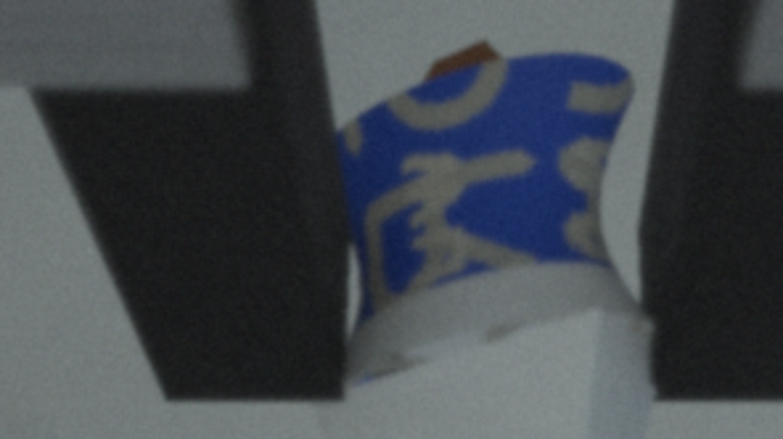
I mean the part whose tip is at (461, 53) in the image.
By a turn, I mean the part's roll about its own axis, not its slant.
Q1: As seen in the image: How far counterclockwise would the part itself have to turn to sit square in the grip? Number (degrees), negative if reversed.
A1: -31.6
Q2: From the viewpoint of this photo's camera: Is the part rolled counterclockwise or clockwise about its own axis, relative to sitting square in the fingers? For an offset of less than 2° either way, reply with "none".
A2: counterclockwise
